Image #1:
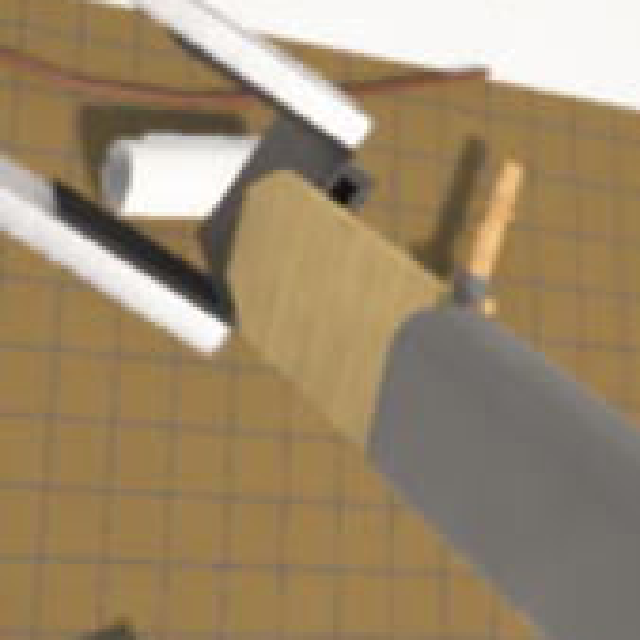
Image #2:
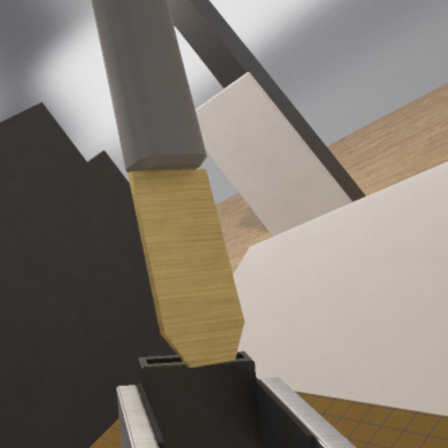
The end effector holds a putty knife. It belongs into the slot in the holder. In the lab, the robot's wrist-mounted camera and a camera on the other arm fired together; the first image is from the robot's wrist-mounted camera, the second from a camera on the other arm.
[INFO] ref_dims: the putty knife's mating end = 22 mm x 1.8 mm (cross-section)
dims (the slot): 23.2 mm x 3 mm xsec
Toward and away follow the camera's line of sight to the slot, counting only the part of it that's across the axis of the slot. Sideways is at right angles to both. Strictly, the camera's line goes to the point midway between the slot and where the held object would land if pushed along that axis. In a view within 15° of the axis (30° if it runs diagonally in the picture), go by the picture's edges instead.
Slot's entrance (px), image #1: (301, 251)
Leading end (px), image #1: (240, 230)
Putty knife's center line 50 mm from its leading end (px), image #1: (438, 399)
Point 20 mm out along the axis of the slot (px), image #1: (325, 294)
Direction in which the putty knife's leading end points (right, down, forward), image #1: [-0.47, -0.22, 0.85]
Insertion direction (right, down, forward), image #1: [-0.17, -0.09, 0.98]
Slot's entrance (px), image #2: (194, 358)
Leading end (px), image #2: (211, 364)
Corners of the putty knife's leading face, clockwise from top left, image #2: (188, 367), (232, 360), (234, 360), (190, 367)
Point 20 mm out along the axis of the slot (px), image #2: (188, 278)
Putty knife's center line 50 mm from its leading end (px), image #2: (164, 158)
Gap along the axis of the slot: 3 mm
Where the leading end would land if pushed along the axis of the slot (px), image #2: (212, 374)
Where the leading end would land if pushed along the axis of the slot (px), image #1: (238, 225)
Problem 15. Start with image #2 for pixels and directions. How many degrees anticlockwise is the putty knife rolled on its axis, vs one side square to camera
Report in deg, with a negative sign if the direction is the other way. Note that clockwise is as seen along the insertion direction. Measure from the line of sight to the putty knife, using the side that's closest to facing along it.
36
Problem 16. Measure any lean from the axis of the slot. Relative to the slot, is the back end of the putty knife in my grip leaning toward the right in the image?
No
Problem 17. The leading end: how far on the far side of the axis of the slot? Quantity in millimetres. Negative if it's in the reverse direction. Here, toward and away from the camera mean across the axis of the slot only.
-9
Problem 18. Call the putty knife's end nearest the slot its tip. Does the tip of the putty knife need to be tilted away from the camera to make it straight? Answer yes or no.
yes
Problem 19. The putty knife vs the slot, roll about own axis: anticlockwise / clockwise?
Anticlockwise
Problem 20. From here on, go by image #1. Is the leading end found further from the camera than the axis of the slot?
No
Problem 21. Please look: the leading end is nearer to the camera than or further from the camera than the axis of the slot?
Nearer
